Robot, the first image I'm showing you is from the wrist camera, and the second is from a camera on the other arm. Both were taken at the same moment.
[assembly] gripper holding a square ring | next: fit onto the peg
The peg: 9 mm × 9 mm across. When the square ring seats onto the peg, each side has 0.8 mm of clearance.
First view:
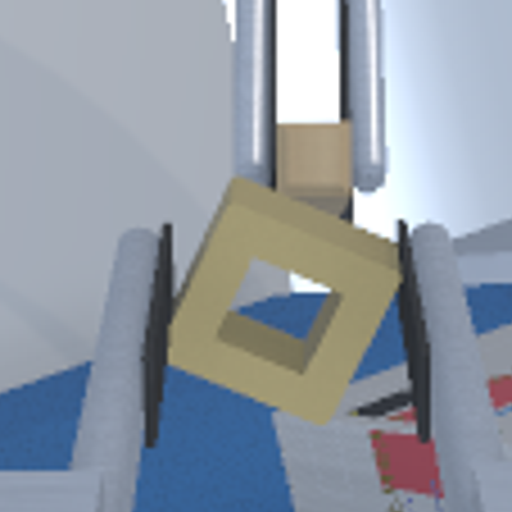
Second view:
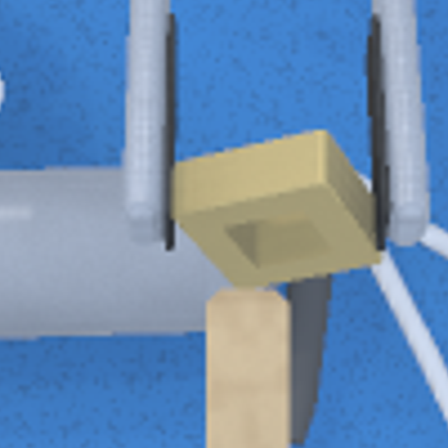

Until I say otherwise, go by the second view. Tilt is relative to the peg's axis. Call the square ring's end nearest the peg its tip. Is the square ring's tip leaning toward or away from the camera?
It's leaning toward the camera.
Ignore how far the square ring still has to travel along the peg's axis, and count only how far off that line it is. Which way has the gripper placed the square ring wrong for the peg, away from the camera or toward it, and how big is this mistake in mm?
Away from the camera, 15 mm.
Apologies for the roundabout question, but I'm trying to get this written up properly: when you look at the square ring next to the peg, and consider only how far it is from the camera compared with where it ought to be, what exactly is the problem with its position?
It's too far from the camera
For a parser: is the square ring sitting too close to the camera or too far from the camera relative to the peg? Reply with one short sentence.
It is too far from the camera.
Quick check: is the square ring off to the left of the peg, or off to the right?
It's off to the right.
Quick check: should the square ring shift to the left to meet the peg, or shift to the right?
It should shift to the left.
